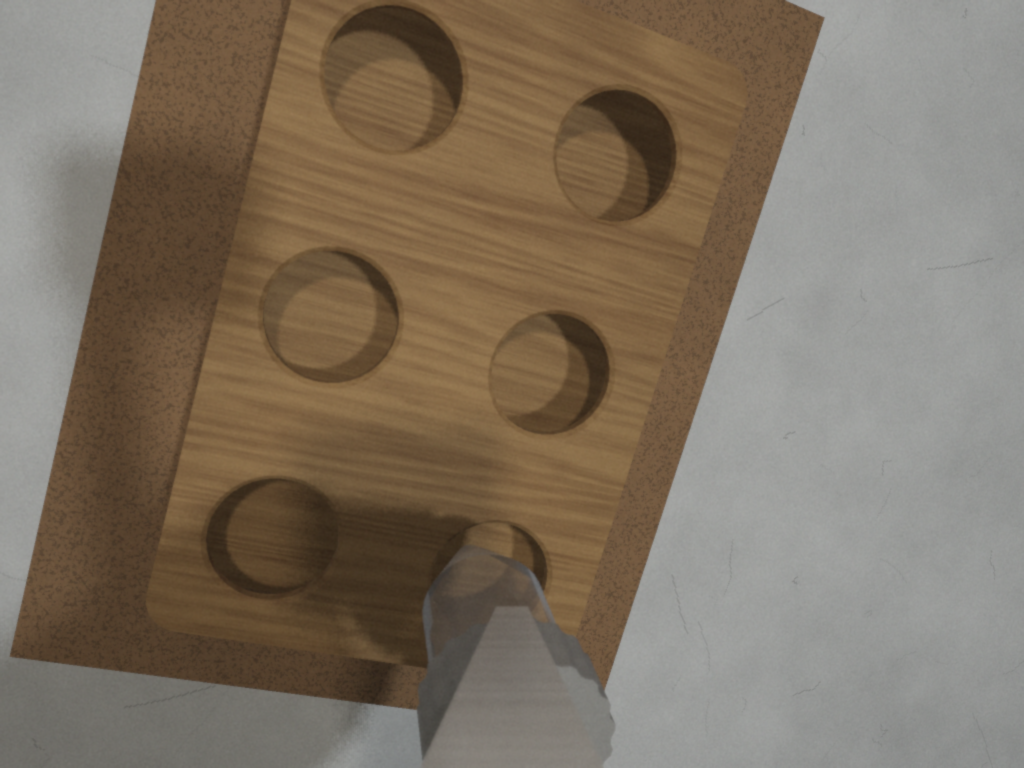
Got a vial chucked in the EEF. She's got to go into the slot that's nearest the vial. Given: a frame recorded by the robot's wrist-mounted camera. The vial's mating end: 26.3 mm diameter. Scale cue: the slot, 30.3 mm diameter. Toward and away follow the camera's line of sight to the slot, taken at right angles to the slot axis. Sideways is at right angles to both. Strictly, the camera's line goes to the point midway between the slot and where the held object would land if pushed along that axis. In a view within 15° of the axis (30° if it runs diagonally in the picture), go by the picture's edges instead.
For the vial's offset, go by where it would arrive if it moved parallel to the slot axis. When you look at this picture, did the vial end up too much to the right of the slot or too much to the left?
left
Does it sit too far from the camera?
No.
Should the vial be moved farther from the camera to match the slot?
Yes
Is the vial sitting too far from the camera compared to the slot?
No
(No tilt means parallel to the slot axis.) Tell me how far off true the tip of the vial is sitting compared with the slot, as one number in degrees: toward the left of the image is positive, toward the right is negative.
-5°
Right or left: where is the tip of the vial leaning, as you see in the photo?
right
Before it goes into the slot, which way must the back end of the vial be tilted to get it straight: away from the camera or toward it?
The back end must be tilted 3° toward the camera.
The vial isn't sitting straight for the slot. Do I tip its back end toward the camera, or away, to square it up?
Toward
